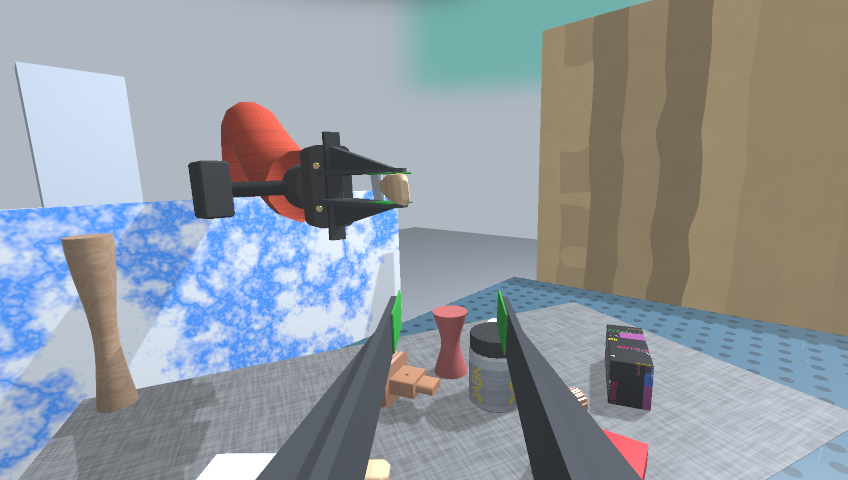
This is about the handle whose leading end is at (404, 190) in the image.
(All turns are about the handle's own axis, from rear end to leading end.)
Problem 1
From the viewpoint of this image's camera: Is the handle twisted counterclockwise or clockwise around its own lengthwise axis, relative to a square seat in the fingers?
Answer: Counterclockwise

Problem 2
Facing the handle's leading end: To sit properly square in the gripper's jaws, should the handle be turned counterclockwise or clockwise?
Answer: Clockwise

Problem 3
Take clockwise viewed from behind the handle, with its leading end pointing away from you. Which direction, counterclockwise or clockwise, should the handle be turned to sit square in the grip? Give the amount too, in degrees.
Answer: Counterclockwise, 6°

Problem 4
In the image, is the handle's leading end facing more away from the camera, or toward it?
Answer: Toward
